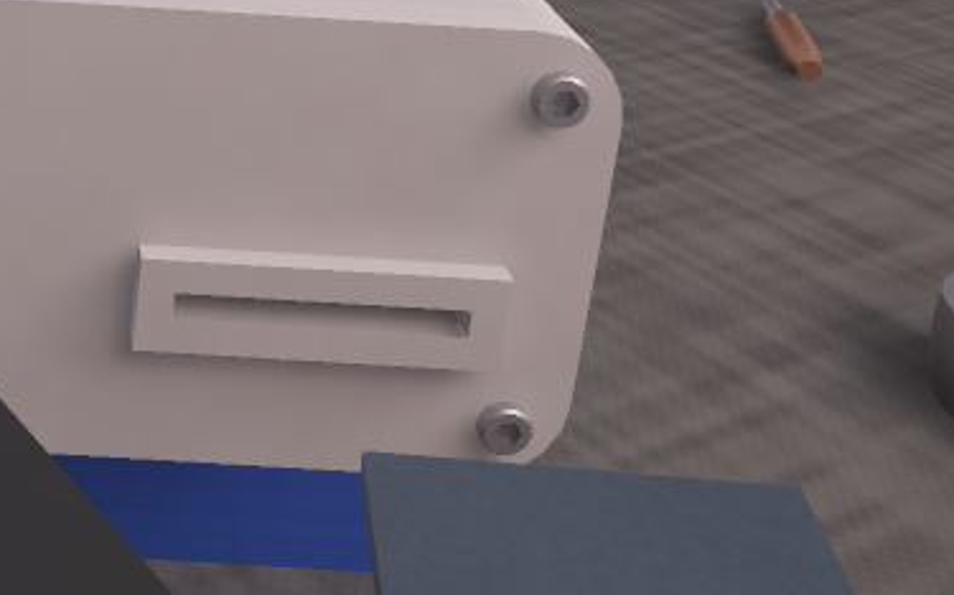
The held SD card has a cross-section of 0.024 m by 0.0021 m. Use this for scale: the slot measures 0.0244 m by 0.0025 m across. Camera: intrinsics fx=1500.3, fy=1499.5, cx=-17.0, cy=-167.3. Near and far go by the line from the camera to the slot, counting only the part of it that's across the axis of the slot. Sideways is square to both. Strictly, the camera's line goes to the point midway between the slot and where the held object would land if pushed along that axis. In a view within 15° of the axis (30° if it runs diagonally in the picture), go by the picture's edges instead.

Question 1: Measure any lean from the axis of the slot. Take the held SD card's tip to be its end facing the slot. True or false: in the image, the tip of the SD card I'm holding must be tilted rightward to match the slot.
False

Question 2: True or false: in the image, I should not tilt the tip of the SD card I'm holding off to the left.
False

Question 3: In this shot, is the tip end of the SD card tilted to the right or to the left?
It's tilted to the right.

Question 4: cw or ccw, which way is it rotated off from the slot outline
ccw

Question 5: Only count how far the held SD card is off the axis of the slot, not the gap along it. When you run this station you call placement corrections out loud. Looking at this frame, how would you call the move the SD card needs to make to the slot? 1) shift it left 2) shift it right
1

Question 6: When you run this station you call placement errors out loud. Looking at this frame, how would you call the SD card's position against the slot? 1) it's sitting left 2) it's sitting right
2

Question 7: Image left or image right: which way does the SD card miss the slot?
Image right

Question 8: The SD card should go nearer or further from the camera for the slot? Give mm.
Further, 7.3 mm.

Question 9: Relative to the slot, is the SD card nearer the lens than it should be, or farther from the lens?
Nearer

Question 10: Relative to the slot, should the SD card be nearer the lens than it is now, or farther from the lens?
Farther
